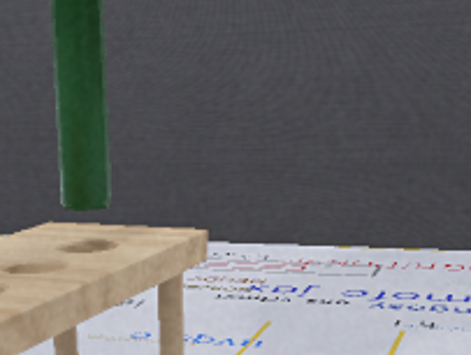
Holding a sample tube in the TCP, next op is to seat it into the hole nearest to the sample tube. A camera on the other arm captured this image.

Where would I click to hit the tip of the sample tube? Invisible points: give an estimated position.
(86, 207)
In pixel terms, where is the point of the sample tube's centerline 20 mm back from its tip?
(81, 93)
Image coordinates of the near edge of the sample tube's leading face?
(86, 210)
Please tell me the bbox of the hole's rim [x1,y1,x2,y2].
[57, 240, 115, 252]
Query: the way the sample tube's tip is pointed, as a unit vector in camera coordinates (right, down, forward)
[0.04, 0.96, 0.28]
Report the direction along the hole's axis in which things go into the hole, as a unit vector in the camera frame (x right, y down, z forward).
[0.05, 0.96, 0.29]
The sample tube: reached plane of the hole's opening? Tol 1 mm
No
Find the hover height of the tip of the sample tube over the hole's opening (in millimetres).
6.6
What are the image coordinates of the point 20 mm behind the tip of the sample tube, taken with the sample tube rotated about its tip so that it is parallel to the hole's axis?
(80, 93)
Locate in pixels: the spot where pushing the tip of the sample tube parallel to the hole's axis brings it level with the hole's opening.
(88, 243)
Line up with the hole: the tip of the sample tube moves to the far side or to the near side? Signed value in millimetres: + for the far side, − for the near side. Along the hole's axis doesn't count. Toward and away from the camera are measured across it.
-3.1
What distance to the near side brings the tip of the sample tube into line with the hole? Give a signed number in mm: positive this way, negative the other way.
3.1
